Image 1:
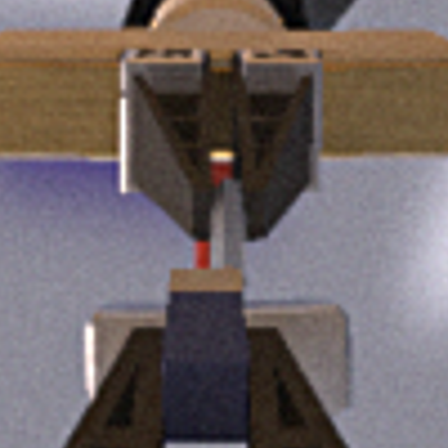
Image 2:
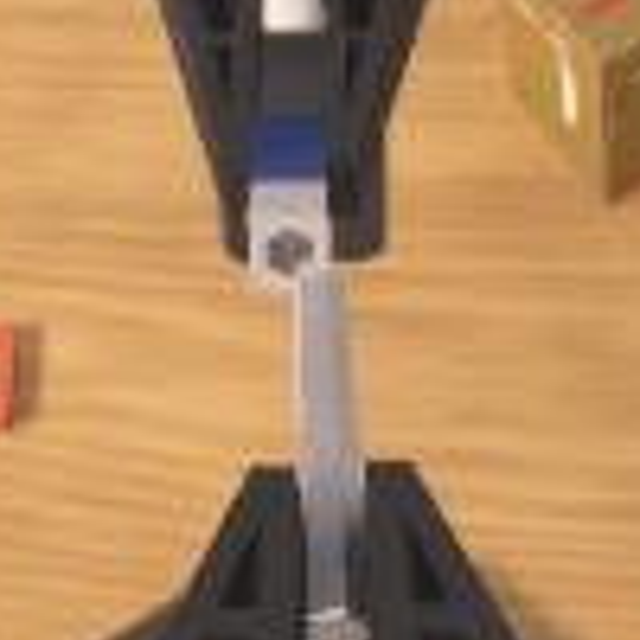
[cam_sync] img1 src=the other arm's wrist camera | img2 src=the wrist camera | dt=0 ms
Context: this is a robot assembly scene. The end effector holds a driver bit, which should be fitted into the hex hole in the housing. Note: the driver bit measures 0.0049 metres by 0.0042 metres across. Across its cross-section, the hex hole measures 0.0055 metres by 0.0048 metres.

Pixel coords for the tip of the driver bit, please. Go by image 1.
[229, 284]
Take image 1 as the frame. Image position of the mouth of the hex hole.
[205, 303]
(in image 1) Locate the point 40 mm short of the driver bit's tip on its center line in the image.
[227, 199]
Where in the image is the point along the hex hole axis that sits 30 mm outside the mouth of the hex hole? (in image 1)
[205, 221]
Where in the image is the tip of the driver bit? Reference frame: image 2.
[319, 292]
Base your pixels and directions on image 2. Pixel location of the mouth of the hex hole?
[289, 252]
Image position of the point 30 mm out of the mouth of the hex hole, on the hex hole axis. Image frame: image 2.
[285, 435]
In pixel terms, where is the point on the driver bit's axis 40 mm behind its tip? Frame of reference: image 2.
[334, 582]
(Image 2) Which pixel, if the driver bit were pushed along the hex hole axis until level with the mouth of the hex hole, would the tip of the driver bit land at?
[318, 233]
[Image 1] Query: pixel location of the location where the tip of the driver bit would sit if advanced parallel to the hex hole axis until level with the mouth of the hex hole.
[231, 320]
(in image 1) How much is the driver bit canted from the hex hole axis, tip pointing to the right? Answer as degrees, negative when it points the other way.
-1
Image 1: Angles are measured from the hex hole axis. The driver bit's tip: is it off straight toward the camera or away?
Toward, by 2°.
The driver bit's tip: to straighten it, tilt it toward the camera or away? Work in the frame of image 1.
Away, by 2°.
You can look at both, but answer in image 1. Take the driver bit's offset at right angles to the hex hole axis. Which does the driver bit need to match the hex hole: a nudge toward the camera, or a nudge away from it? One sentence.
It needs a nudge toward the camera.
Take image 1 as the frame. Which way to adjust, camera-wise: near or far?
Near.
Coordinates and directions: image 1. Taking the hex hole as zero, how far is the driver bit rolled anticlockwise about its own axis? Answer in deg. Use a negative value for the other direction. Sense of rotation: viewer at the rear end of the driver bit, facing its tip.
-14
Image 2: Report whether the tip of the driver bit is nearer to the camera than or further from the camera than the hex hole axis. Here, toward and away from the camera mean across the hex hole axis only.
Nearer
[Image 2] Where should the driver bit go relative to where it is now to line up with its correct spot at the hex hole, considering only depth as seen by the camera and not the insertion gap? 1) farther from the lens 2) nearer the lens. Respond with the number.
1
